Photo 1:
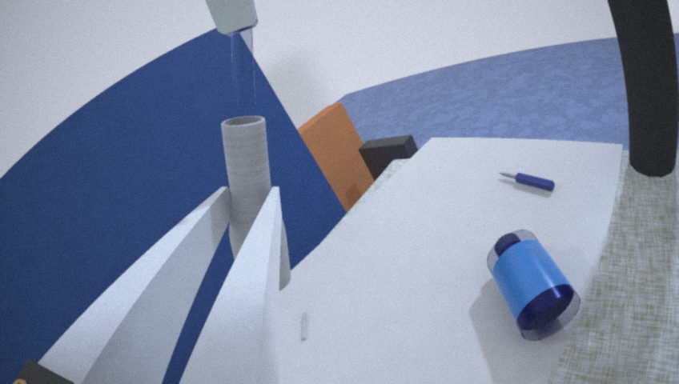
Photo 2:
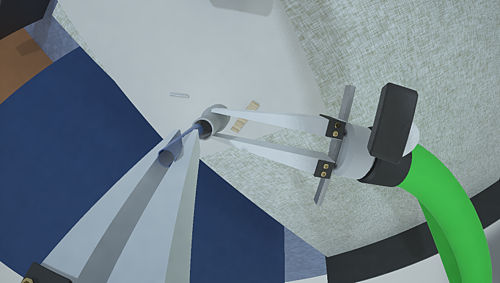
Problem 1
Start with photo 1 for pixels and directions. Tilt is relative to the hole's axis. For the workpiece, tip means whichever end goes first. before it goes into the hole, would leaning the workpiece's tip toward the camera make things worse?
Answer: no
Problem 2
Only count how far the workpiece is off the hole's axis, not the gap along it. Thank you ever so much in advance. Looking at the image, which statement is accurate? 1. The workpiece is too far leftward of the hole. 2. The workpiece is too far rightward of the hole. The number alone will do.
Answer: 2
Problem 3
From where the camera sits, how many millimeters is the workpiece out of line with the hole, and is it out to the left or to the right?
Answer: 1.5 mm, to the right
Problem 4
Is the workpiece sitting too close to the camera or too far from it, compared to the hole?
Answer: Too far
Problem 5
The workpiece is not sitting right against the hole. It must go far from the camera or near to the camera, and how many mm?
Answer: Near to the camera, by 2.2 mm.
